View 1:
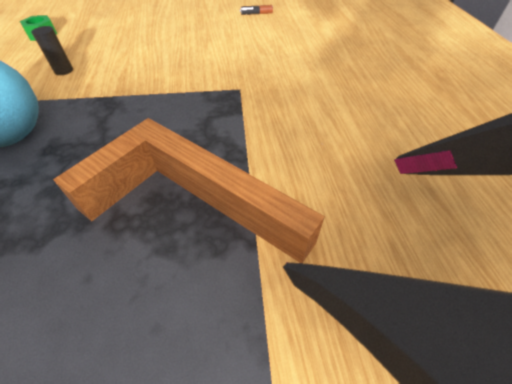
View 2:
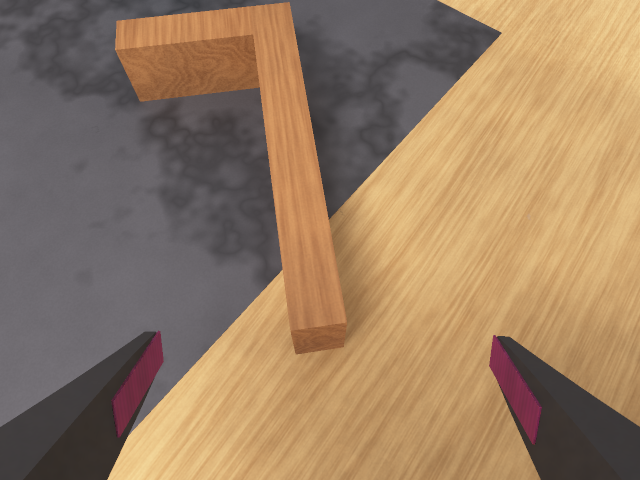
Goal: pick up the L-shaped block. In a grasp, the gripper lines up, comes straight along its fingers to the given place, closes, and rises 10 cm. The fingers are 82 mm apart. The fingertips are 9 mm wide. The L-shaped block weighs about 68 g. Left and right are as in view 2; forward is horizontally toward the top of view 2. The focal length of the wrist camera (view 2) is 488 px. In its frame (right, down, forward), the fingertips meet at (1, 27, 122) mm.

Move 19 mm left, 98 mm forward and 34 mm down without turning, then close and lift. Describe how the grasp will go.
It's held firmly, and lifts cleanly.

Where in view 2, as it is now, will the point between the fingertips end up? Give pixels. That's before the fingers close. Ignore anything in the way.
(277, 126)

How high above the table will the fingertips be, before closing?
23 mm

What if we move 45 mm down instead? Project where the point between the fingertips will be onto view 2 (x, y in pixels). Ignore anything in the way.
(325, 381)

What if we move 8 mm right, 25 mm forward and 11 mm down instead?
(353, 273)

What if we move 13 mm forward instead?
(325, 298)

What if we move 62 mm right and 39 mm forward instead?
(544, 210)

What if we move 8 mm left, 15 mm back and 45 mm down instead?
(300, 430)

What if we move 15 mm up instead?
(325, 331)
